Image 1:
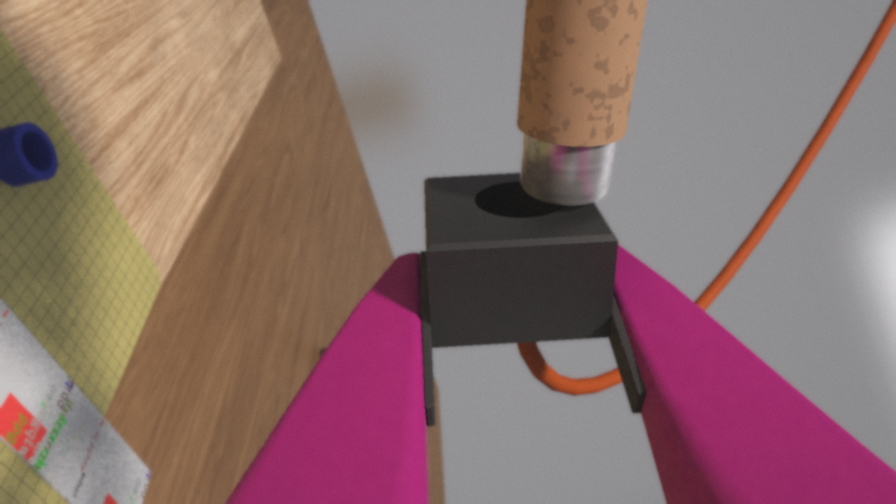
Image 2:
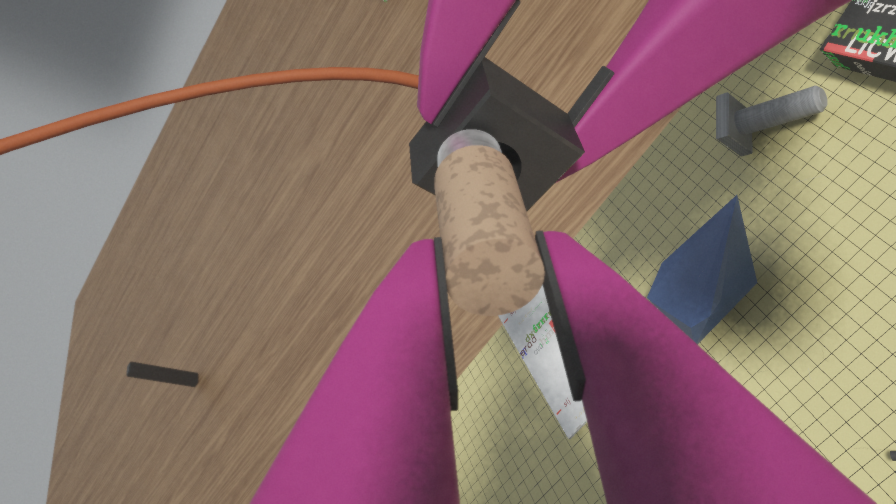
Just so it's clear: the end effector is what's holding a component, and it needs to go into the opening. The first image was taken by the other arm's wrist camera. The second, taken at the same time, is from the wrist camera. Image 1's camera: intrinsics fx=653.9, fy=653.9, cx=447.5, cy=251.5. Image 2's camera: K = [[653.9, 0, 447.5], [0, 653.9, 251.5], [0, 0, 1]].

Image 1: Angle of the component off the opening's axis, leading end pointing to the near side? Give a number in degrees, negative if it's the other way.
-3

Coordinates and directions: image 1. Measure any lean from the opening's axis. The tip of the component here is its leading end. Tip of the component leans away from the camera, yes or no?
Yes

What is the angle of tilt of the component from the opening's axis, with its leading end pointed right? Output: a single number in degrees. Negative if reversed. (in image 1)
-4

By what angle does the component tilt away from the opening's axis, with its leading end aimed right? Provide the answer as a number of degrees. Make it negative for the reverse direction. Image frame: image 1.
-4
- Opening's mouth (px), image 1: (520, 198)
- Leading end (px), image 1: (563, 186)
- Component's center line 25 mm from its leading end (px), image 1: (585, 6)
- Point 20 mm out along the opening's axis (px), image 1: (521, 61)
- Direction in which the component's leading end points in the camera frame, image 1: [-0.02, 0.86, 0.51]
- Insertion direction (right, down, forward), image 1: [0.04, 0.88, 0.46]
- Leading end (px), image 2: (469, 157)
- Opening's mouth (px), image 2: (488, 170)
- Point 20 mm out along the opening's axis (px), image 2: (502, 233)
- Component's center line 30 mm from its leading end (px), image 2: (488, 248)
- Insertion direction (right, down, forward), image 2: [-0.09, -0.66, 0.75]
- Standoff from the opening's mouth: 2.0 mm
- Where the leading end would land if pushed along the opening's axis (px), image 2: (468, 151)
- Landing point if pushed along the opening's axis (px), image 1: (563, 199)
